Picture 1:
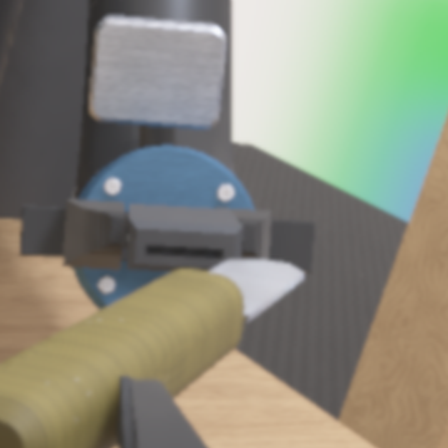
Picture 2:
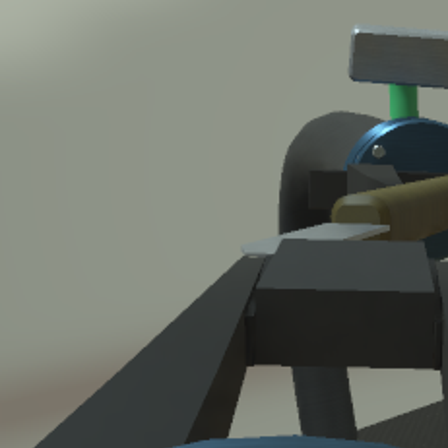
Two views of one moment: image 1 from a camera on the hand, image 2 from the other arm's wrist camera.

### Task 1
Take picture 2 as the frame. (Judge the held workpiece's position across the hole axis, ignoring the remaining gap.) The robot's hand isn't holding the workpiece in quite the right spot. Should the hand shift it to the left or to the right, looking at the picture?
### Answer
It should shift it to the right.
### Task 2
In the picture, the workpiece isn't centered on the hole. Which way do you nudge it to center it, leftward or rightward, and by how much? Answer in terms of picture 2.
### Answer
Rightward, 18 mm
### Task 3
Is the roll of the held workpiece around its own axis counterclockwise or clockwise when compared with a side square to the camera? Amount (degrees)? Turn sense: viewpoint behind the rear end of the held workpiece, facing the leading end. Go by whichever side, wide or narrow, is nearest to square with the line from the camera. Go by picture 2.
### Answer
16° counterclockwise
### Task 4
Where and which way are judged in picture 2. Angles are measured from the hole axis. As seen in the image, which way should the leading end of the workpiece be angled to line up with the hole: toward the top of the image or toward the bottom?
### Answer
bottom
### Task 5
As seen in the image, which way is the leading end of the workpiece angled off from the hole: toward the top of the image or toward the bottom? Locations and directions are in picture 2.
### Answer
top
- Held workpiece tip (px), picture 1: [274, 263]
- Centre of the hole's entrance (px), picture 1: [184, 251]
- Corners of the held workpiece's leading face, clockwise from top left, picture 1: [261, 259], [288, 264], [288, 266], [260, 262]
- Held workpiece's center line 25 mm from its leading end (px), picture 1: [242, 284]
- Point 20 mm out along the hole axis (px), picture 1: [189, 265]
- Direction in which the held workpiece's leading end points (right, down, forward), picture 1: [0.38, -0.15, 0.91]
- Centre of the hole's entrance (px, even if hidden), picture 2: [353, 272]
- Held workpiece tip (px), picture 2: [258, 254]
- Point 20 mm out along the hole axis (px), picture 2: [356, 250]
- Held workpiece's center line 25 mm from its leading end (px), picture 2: [313, 239]
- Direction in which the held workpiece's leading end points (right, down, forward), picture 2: [-0.33, 0.04, -0.94]
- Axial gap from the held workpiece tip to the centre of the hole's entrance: 12 mm
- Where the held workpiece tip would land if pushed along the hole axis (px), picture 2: [250, 268]
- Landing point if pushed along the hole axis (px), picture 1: [268, 255]
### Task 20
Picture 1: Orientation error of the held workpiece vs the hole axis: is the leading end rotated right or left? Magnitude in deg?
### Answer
20° right
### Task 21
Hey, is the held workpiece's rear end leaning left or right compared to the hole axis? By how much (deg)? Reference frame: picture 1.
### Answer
20° left
